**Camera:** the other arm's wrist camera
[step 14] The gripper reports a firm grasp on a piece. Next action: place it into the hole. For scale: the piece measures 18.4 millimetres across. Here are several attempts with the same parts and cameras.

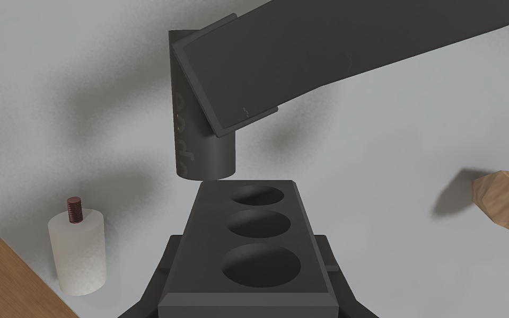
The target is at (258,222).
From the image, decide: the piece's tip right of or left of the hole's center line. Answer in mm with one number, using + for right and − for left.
-15.4
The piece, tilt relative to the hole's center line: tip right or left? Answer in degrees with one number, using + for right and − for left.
0
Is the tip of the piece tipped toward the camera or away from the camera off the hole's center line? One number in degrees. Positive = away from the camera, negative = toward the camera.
0
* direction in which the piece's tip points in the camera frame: [0.00, 0.96, 0.29]

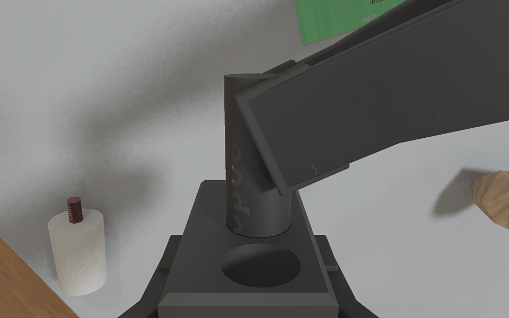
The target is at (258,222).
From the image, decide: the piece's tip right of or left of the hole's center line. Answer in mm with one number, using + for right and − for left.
0.0
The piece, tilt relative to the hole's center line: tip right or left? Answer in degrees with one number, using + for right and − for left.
0
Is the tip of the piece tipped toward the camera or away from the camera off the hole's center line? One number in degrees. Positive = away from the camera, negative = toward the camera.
0
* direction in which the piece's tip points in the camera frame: [0.00, 0.96, 0.29]

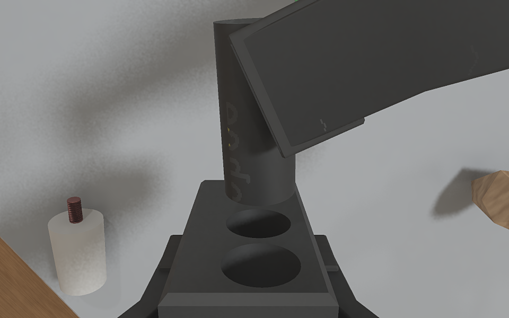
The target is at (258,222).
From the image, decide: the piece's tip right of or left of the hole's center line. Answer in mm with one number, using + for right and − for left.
0.4
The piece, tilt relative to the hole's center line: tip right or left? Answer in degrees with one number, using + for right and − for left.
2
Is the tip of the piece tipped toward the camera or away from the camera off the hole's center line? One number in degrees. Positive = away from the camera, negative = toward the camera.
7
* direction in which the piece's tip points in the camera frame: [0.04, 0.91, 0.40]
